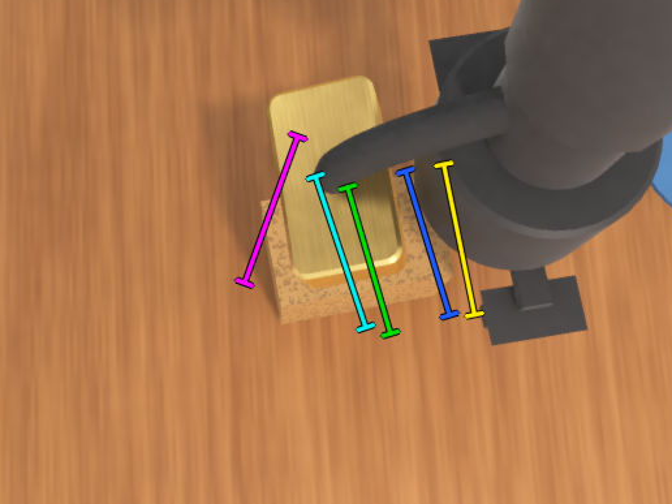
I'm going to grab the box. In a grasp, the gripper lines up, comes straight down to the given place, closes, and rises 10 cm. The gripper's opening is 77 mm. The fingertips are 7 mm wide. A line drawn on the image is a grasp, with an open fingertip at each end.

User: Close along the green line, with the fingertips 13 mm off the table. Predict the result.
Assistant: It's held firmly, and lifts cleanly.
